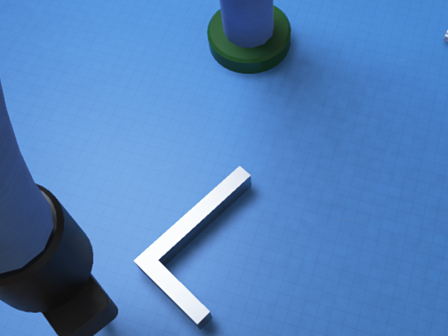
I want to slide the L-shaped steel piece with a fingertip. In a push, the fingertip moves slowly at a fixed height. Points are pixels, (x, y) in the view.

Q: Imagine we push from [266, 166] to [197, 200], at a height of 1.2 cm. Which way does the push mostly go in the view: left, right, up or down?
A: left

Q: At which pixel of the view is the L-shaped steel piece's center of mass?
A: [190, 245]

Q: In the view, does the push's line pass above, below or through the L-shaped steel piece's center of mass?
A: Above it

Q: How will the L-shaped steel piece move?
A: It slides, and turns counterclockwise by about 15° (seen from above).
